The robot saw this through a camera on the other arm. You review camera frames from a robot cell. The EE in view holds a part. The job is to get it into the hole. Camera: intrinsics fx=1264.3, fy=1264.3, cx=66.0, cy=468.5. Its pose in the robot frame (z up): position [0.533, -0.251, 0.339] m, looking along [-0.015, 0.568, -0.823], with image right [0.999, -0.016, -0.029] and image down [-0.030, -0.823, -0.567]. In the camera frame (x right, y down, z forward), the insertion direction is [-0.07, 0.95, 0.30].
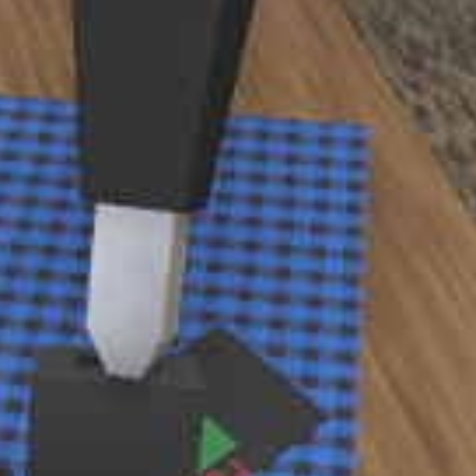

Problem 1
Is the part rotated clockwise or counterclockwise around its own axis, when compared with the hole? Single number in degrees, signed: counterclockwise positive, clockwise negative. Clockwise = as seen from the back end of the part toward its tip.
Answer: -22

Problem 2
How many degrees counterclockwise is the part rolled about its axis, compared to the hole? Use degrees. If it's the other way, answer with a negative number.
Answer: -22

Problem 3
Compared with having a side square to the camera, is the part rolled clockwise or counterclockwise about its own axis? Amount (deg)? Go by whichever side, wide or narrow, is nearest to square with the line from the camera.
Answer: clockwise, 20 degrees

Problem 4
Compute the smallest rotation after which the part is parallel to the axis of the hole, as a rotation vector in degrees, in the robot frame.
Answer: [0, -1, 0]

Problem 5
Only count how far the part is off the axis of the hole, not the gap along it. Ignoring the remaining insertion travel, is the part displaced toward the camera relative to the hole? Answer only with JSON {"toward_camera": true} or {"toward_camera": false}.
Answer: {"toward_camera": true}

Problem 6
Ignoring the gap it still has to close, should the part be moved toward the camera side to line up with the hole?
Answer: No

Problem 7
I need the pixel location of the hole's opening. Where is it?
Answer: (118, 363)

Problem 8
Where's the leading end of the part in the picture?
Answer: (127, 374)

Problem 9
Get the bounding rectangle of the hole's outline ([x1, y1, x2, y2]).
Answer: [75, 354, 162, 372]

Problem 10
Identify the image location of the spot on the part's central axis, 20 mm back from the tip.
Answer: (148, 162)

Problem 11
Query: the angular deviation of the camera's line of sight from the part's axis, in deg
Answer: 77 degrees

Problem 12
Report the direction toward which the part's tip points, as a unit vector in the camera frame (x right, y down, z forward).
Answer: [-0.08, 0.95, 0.29]

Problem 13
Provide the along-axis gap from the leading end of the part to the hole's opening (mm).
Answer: 1 mm

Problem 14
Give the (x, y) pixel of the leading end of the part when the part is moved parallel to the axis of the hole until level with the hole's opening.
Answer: (126, 388)
